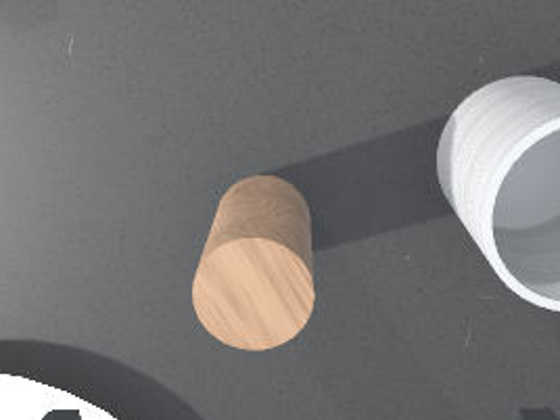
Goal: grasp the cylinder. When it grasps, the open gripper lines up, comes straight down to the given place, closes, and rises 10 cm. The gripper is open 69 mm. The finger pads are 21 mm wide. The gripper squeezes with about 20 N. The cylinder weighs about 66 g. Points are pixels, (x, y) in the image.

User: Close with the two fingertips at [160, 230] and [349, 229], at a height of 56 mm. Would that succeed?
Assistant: Yes
